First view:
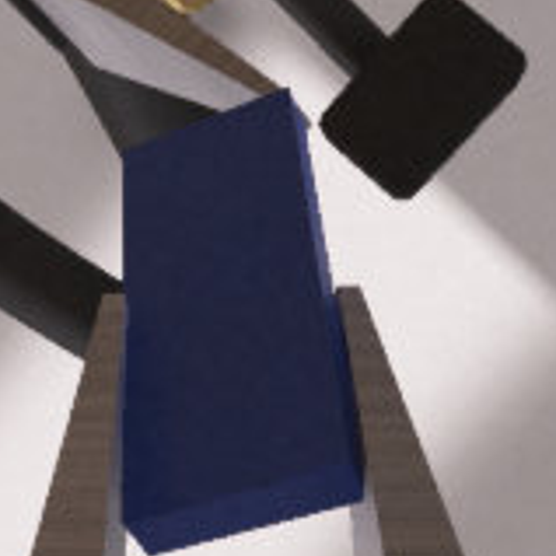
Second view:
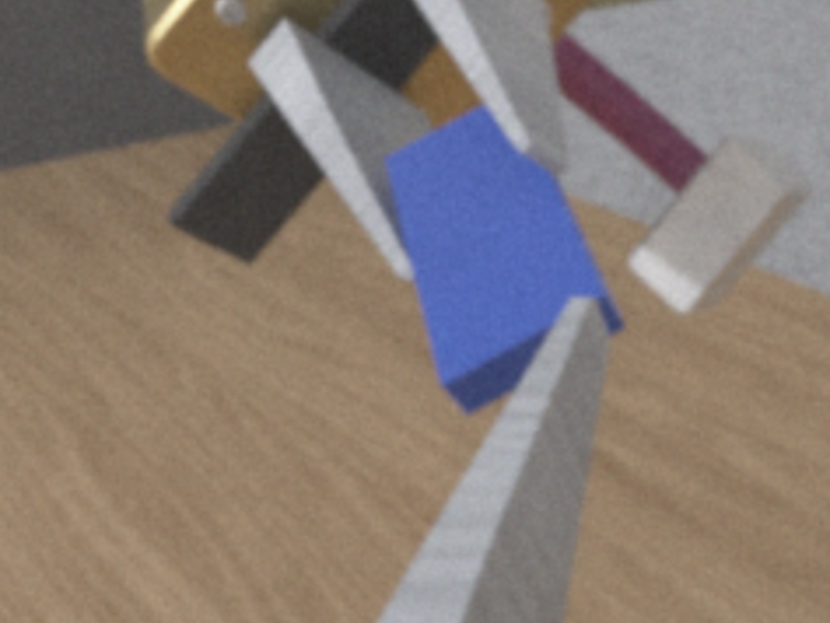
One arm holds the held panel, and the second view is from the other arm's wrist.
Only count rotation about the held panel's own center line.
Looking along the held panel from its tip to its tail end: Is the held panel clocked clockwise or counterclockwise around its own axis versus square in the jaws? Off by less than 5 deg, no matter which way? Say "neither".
clockwise
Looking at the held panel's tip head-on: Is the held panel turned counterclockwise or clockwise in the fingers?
clockwise
